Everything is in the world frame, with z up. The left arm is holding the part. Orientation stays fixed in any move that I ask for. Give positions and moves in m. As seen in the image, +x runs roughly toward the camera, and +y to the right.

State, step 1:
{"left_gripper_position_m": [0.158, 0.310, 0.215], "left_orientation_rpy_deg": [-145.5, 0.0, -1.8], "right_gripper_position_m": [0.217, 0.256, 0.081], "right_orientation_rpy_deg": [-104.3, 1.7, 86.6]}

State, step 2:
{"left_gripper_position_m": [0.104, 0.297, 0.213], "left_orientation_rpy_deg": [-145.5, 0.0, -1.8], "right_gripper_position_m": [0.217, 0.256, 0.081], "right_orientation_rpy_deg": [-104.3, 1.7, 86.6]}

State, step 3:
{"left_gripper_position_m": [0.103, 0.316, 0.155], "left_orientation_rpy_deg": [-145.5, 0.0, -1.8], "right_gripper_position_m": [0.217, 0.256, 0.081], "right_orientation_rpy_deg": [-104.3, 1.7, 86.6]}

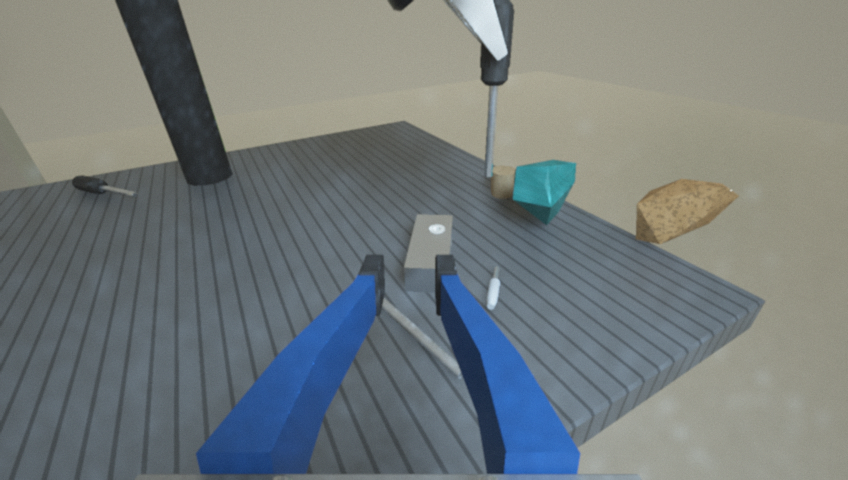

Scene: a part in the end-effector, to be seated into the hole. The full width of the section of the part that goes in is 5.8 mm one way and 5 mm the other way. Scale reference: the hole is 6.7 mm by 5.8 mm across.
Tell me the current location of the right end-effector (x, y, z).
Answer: [0.217, 0.256, 0.081]
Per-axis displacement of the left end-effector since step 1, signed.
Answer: [-0.055, 0.006, -0.060]
